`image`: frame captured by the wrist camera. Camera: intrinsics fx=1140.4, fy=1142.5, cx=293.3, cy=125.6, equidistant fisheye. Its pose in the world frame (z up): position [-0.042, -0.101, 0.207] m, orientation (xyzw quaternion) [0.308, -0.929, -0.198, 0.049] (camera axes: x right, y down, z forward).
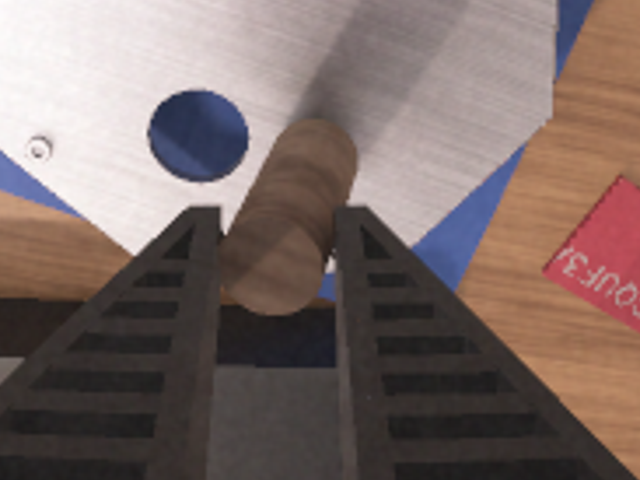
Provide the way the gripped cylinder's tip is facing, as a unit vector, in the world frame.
[-0.15, -0.03, -0.99]
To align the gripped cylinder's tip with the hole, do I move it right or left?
Left
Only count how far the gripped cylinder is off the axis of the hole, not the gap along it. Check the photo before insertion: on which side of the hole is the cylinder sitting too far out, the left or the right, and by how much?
The right, 18.8 mm
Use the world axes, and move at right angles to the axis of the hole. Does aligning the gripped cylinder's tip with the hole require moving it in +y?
Yes
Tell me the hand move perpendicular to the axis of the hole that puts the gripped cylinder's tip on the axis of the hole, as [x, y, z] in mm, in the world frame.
[16.4, 9.3, 0.0]
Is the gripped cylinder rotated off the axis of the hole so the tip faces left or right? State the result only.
Right
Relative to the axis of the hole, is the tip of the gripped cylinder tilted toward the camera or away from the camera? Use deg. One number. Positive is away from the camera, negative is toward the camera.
3
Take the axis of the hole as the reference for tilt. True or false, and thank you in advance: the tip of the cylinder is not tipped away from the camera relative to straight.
False
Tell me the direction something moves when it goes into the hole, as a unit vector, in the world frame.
[0.00, 0.00, -1.00]
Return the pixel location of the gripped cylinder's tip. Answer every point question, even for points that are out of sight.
[314, 160]
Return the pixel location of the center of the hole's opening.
[198, 137]
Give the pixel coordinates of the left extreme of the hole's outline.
[147, 129]
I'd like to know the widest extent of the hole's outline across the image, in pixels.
102 px
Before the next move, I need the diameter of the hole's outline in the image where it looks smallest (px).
92 px
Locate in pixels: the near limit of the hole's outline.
[204, 90]
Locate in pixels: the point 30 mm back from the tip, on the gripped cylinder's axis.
[280, 241]
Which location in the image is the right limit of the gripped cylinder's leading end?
[358, 169]
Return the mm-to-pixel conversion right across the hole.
6.2
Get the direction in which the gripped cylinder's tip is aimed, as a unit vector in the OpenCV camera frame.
[0.17, -0.33, 0.93]
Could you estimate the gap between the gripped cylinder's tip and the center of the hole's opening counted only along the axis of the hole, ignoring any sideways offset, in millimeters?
3.5 mm
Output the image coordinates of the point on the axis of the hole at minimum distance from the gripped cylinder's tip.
[195, 146]
